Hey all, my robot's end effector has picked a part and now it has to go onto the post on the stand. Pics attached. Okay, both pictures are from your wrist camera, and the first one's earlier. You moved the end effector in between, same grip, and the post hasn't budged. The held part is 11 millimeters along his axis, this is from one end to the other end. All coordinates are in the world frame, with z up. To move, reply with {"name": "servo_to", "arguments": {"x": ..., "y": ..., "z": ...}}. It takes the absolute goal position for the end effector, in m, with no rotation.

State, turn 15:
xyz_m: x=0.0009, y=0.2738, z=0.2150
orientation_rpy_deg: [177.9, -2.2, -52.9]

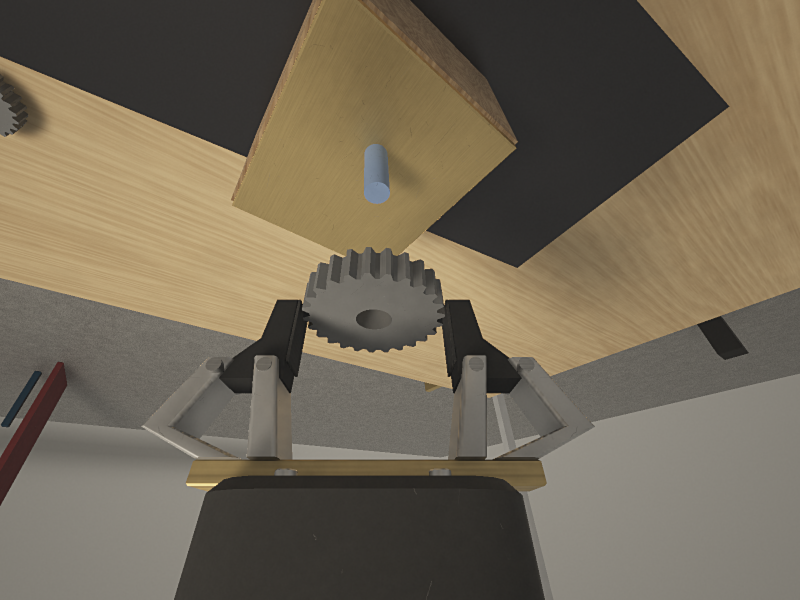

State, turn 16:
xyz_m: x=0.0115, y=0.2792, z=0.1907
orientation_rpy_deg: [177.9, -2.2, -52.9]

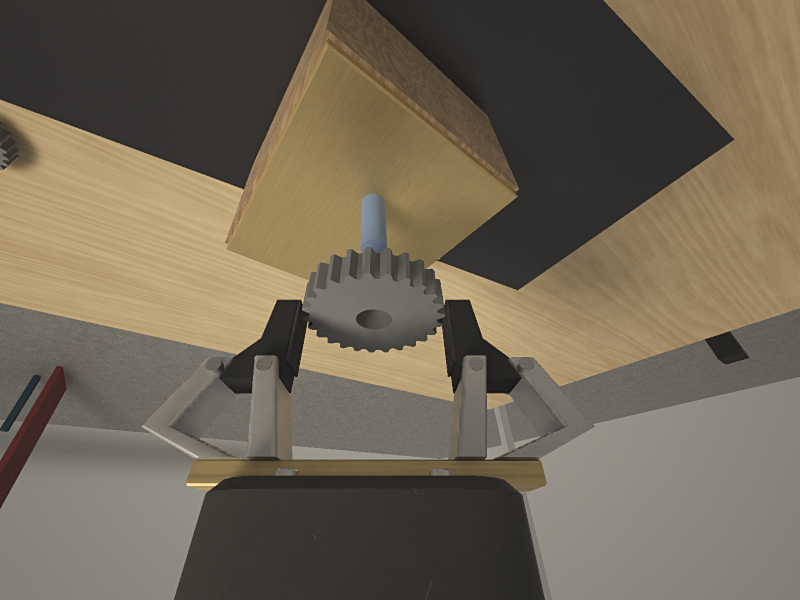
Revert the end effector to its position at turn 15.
{"name": "servo_to", "arguments": {"x": 0.0009, "y": 0.2738, "z": 0.2150}}
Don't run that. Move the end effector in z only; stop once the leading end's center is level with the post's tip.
{"name": "servo_to", "arguments": {"x": 0.0115, "y": 0.2792, "z": 0.1622}}
